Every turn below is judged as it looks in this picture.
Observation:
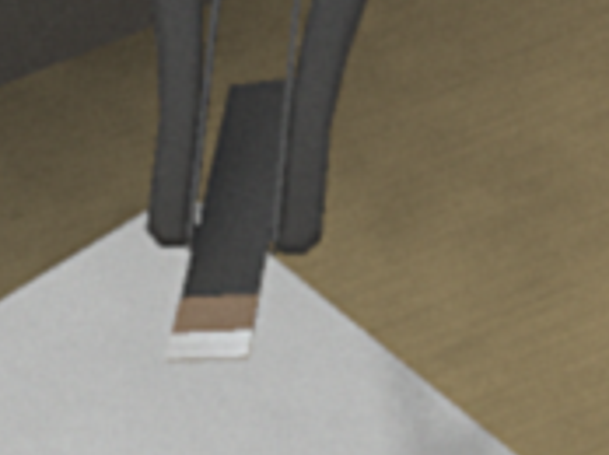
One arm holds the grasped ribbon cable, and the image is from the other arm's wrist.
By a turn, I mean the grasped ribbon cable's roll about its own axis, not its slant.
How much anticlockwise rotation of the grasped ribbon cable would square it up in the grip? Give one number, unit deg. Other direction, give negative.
-13
